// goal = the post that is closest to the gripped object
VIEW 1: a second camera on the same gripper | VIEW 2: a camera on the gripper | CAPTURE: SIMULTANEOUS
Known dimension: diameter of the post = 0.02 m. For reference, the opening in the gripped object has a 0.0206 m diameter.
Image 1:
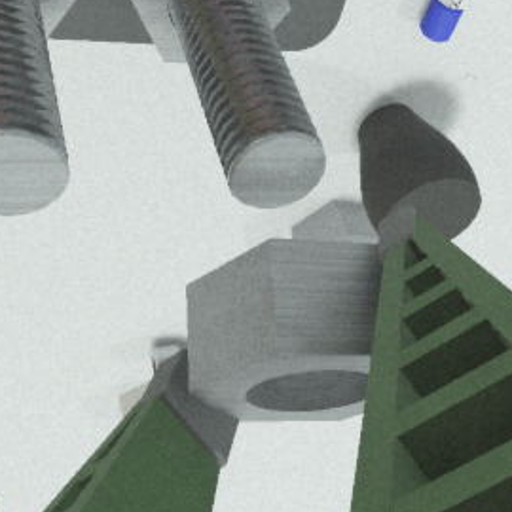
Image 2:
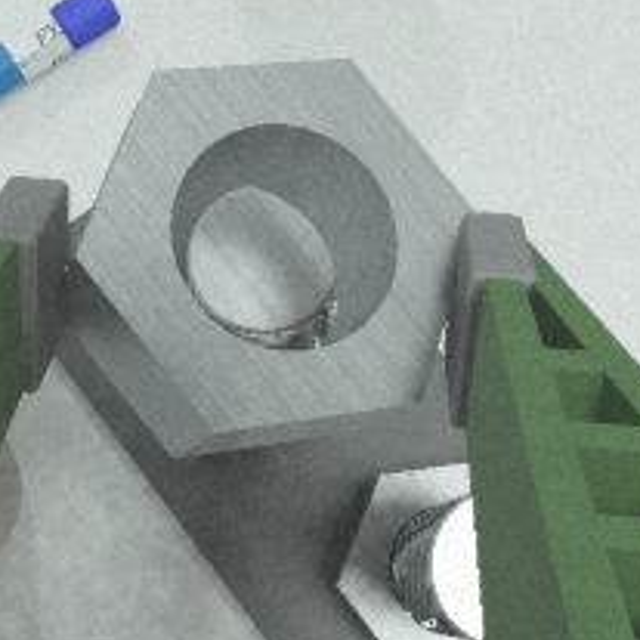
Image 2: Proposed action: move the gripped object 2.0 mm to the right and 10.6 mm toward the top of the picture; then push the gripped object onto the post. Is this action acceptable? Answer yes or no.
No. Swing the gripped object's tail end 17° to the left and 3° toward the bottom of the picture, pivoting on its leading end. Then make that move, and push it straight on.
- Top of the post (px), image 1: (278, 174)
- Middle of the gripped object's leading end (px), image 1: (304, 287)
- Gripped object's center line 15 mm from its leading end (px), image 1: (313, 379)
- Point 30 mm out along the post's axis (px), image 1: (326, 299)
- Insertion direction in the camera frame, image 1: [-0.29, -0.80, 0.53]
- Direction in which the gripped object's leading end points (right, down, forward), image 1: [-0.09, -0.93, 0.37]
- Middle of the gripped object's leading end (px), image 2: (238, 284)
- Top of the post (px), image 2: (264, 257)
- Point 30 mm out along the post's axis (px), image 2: (259, 190)
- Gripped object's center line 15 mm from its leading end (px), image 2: (280, 241)
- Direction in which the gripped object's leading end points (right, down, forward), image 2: [-0.28, 0.27, 0.92]
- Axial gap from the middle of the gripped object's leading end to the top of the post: 33.4 mm
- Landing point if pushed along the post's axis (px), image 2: (247, 341)
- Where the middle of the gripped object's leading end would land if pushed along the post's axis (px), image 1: (251, 142)
